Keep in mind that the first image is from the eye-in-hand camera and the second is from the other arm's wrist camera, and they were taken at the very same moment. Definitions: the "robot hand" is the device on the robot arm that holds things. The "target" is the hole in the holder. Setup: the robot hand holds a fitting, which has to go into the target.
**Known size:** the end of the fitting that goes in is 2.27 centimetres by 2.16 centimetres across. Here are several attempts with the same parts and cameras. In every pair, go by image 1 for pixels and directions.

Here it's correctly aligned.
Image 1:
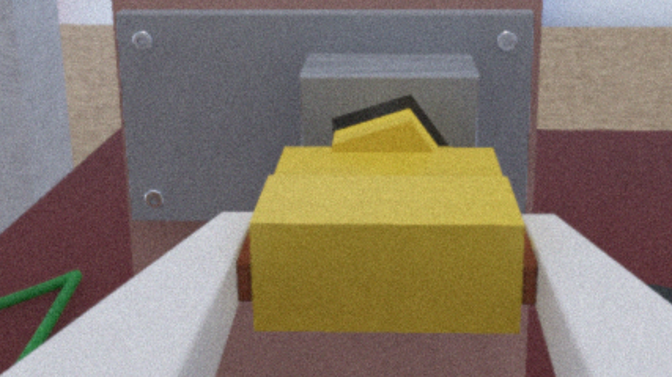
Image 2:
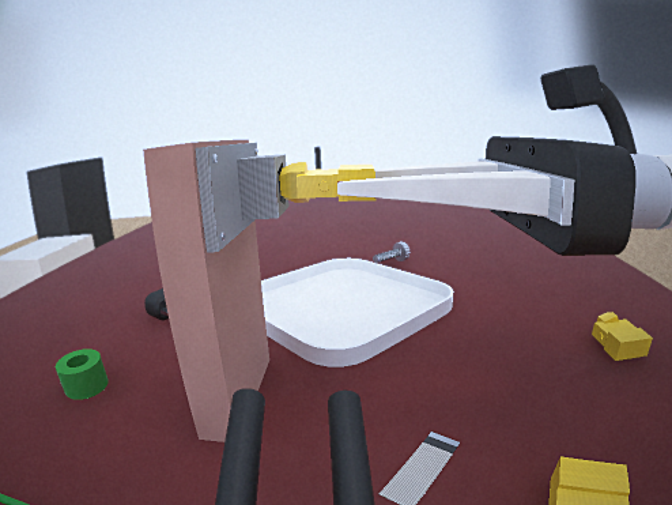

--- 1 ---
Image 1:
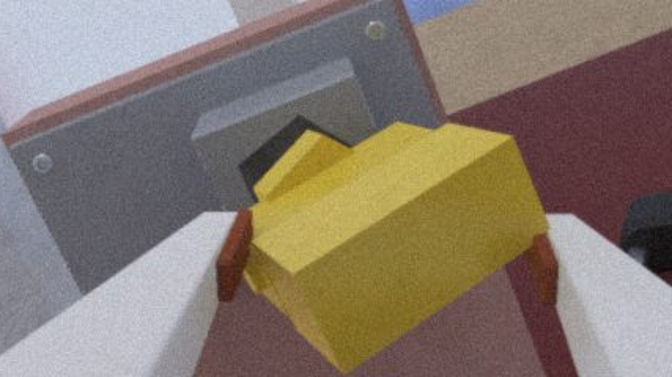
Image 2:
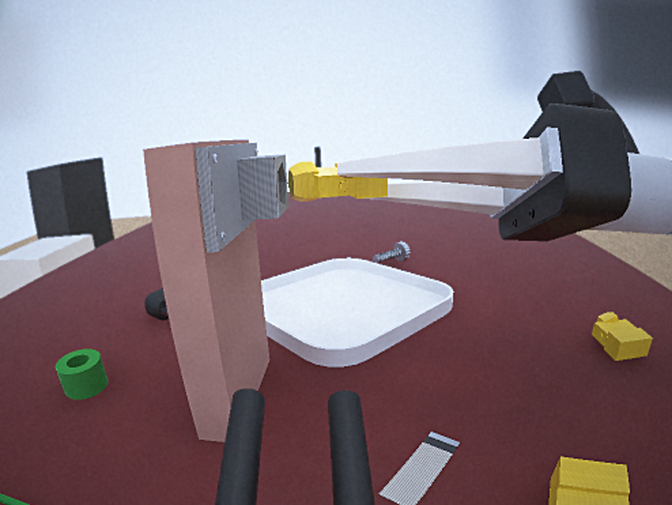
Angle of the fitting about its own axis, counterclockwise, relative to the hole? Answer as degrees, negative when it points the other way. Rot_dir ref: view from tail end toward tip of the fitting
3

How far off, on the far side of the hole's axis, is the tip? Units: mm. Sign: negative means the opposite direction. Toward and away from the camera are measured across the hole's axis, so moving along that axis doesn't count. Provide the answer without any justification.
0.1

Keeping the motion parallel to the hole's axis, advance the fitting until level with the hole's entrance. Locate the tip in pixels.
x=304, y=181
